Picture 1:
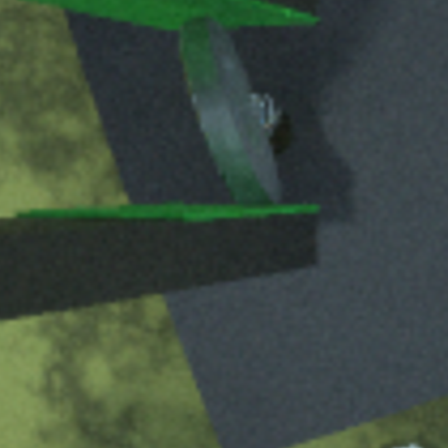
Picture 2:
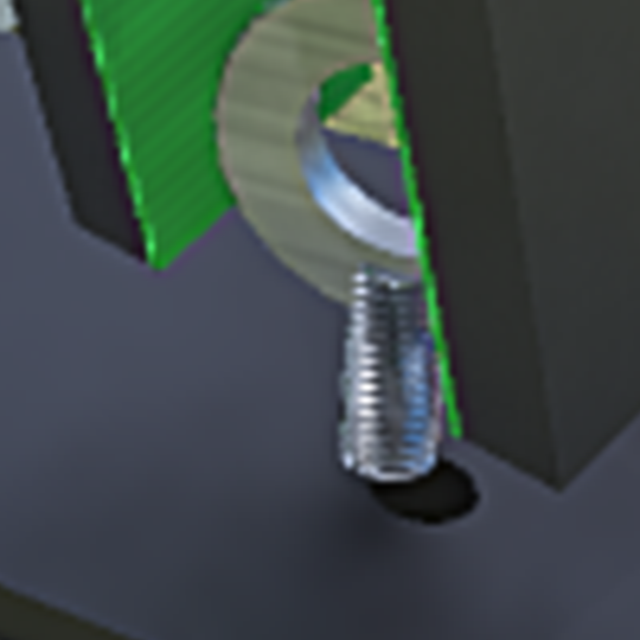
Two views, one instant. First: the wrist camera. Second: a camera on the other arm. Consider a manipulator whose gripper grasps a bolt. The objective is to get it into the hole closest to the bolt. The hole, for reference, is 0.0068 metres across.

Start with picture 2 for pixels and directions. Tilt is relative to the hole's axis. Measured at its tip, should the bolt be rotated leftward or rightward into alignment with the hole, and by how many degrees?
Leftward, 2°
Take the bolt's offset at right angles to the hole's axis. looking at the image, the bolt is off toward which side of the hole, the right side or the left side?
the left side
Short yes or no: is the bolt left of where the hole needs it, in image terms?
Yes
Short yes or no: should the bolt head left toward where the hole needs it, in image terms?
No
